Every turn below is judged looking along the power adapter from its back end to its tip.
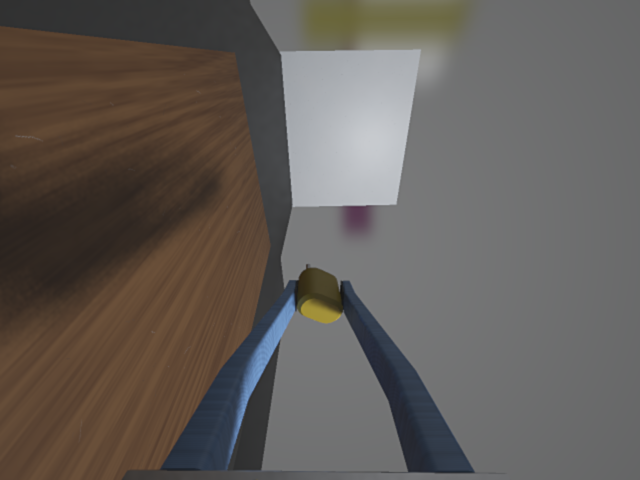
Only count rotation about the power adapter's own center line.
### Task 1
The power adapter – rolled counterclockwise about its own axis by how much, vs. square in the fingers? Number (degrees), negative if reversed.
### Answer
-30
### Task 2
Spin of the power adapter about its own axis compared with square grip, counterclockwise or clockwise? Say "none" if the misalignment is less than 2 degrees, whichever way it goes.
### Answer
clockwise
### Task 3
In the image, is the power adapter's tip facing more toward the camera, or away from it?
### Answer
away
